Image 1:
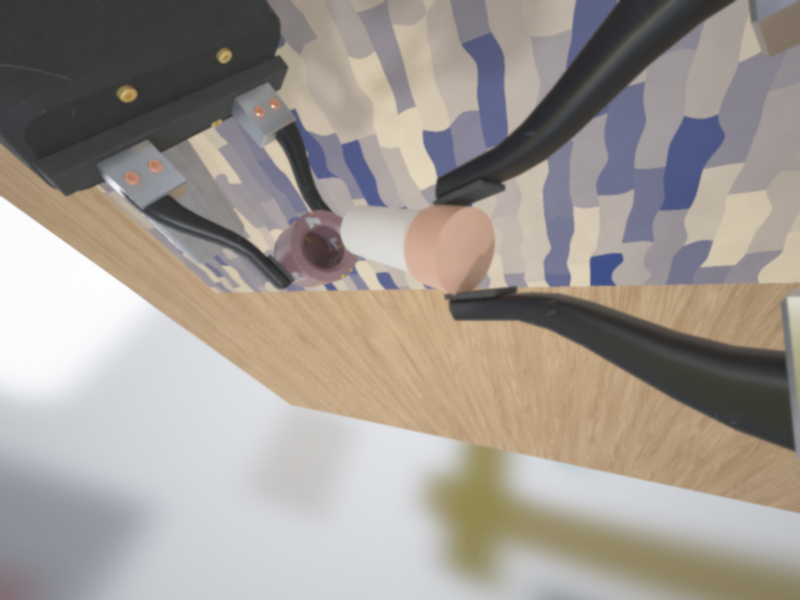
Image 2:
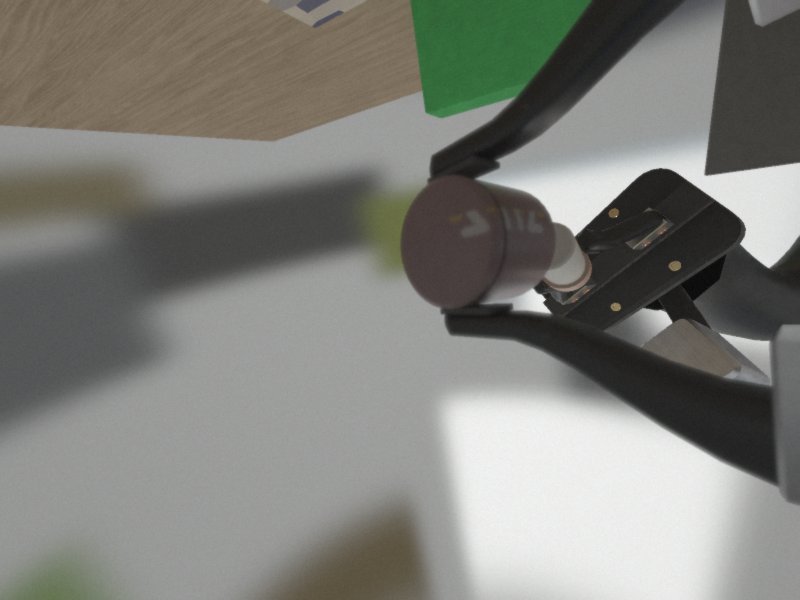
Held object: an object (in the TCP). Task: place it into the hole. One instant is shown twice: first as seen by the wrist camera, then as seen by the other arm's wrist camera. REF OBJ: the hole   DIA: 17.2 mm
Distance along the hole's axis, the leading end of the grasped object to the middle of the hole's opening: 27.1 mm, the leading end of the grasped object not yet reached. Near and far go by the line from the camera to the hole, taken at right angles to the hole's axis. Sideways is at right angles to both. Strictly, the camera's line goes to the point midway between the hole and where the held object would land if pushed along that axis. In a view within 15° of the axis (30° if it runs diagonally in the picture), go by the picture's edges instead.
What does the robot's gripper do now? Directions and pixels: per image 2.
Tilt the object's tail end 13° toward the top of the picture and 14° toward the viewer, pivoting on its tip. Move the object 1 mm toward the viewer. Then guide it straight in.
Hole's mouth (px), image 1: (326, 246)
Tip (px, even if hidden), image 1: (361, 230)
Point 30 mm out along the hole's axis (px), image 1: (364, 227)
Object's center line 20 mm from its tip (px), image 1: (398, 238)
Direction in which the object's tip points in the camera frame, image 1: [-0.60, -0.27, 0.75]
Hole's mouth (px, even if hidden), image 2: (501, 245)
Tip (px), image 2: (547, 245)
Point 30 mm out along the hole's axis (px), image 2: (553, 246)
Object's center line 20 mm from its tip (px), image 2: (557, 258)
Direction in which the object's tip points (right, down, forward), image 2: [-0.57, -0.10, -0.82]
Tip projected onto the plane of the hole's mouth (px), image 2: (499, 244)
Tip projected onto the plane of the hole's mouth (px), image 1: (328, 246)
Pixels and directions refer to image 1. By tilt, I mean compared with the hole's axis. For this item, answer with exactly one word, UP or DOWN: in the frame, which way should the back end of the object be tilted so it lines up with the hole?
UP
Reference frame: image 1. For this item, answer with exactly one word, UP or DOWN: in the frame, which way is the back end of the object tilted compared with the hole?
DOWN
